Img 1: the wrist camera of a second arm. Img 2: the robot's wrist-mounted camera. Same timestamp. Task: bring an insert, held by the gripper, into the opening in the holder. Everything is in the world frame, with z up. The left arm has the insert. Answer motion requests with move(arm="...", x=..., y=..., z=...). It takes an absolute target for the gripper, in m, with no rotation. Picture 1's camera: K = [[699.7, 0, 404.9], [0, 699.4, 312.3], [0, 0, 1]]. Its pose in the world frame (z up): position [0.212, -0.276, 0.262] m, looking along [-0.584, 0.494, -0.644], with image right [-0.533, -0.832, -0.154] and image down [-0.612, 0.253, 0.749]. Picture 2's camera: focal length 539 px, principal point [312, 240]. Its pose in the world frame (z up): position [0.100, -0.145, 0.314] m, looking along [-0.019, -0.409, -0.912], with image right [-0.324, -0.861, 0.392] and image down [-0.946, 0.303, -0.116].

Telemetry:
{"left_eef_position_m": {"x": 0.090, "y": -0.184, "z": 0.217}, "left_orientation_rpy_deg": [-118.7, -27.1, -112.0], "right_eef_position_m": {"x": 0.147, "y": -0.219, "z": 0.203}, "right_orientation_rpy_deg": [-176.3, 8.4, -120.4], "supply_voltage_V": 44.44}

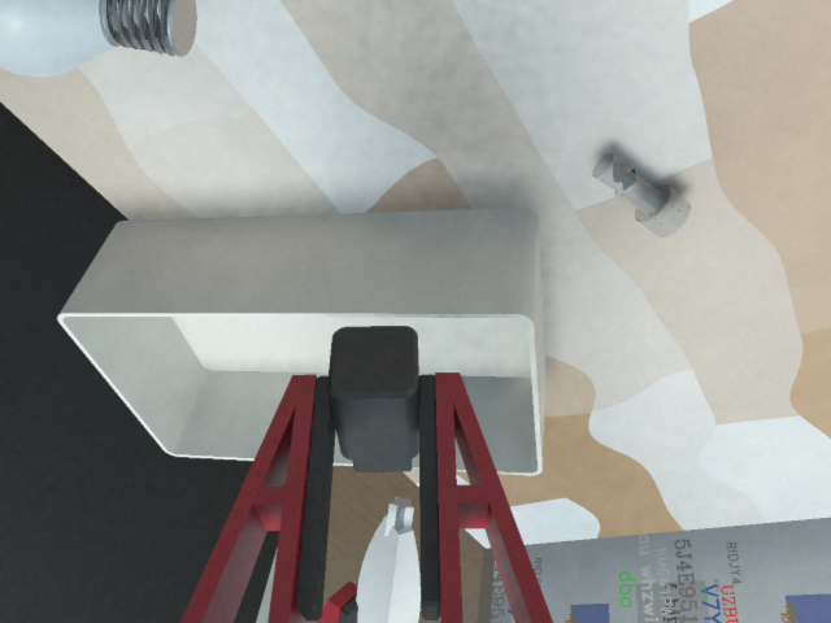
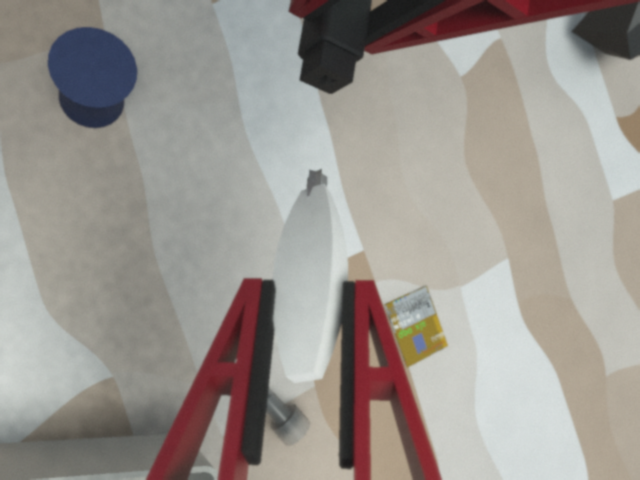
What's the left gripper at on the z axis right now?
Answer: 0.217
